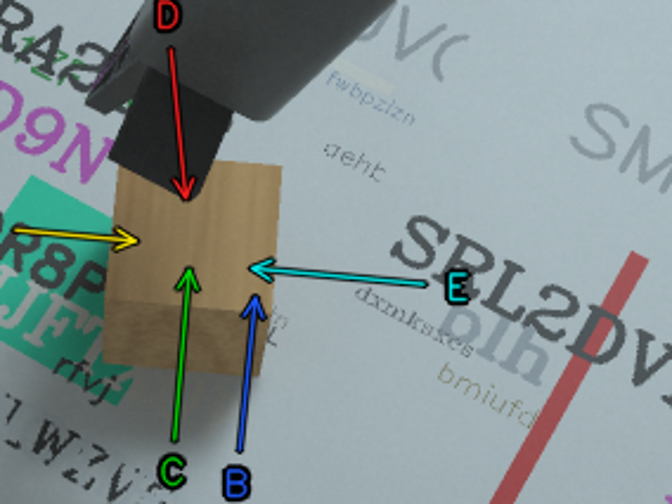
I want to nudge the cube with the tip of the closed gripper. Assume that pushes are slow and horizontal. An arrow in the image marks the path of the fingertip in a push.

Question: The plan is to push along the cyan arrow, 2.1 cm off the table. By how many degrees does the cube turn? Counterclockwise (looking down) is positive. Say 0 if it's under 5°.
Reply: 0
